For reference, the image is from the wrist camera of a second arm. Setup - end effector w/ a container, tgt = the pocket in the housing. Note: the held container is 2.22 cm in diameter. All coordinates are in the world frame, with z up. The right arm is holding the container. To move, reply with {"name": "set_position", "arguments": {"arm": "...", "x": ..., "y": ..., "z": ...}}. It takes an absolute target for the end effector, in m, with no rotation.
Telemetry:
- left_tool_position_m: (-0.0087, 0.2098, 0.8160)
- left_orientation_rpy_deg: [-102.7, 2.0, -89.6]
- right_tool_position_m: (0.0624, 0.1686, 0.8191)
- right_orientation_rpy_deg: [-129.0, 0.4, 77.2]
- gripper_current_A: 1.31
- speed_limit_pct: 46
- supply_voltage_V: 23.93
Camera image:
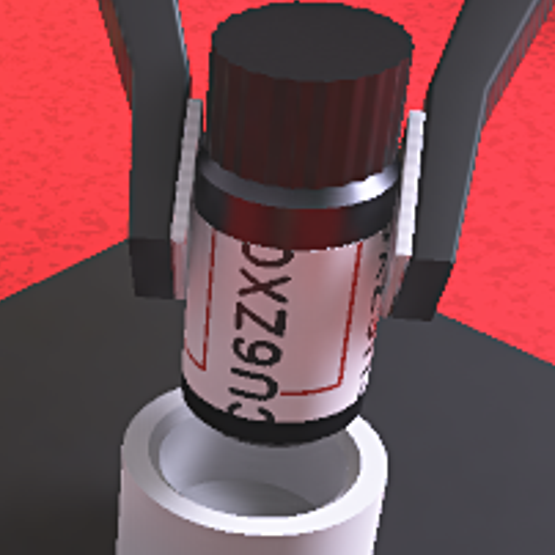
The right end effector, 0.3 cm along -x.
{"name": "set_position", "arguments": {"arm": "right", "x": 0.0594, "y": 0.1686, "z": 0.8191}}
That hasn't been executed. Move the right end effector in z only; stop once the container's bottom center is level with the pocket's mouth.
{"name": "set_position", "arguments": {"arm": "right", "x": 0.0624, "y": 0.1686, "z": 0.8126}}
